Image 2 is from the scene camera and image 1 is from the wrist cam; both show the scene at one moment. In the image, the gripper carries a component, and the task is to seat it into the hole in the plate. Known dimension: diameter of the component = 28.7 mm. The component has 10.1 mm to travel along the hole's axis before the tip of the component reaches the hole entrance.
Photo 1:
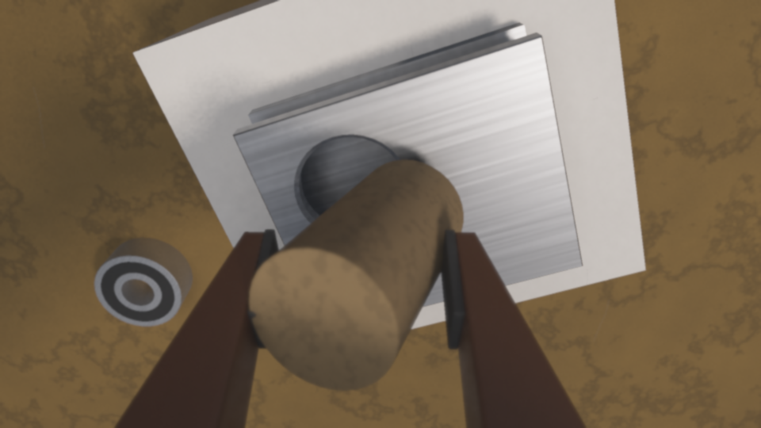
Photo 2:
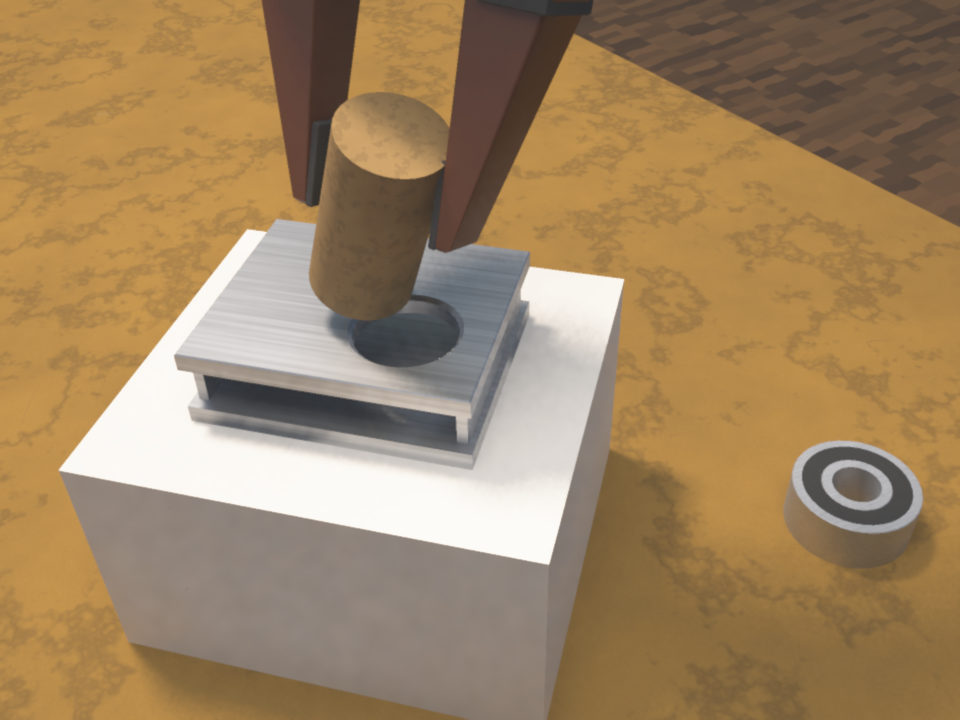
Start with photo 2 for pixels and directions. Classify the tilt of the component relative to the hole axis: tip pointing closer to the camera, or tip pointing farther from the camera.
farther
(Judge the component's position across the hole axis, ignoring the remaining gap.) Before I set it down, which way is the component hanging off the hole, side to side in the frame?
Left
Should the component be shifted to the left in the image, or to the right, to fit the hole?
It should be shifted to the right.
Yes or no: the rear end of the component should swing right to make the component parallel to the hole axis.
no
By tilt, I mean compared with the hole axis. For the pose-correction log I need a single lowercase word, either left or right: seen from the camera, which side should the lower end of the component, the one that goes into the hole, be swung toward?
right
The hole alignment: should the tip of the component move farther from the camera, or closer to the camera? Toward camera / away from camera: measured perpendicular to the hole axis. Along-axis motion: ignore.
closer
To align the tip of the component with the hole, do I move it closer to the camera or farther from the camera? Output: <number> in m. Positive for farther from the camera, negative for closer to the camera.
-0.0114
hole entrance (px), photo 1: (351, 189)
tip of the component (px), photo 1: (409, 212)
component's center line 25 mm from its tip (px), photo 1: (375, 254)
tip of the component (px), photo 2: (361, 278)
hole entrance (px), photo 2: (405, 329)
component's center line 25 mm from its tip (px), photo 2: (375, 215)
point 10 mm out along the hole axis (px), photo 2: (403, 299)
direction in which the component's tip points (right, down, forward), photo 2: [-0.23, 0.57, 0.79]
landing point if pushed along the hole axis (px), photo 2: (365, 307)
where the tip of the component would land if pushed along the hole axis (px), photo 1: (407, 196)
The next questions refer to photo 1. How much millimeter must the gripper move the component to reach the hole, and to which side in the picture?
15.4 mm to the left
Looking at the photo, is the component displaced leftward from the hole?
No
